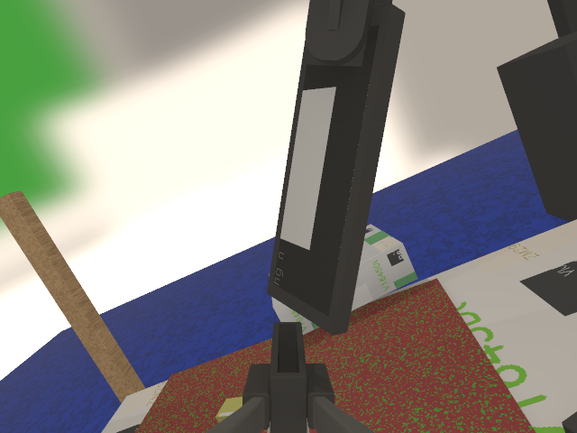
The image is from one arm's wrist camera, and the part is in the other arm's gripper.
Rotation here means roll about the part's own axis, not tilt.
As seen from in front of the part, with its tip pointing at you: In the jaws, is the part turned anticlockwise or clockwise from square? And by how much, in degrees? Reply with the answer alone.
Anticlockwise, 28°
